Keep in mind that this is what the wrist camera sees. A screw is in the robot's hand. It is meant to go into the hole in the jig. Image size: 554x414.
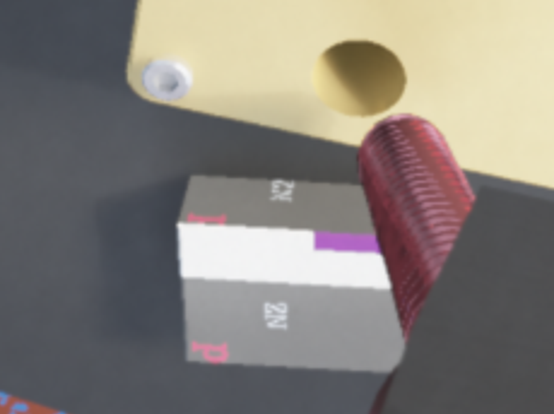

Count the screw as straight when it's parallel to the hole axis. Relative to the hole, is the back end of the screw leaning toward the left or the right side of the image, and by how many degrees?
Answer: Toward the right side, 8 degrees
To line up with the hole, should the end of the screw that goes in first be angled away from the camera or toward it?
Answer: toward
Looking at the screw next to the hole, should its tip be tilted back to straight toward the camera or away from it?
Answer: Its tip should be tilted back toward the camera.
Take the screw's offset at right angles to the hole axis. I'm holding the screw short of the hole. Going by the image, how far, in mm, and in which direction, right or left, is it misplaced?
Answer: 6.4 mm, right
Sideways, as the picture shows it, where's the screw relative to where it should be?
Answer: Too far right
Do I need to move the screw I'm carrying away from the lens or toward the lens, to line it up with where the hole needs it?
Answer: I need to move it toward the lens.
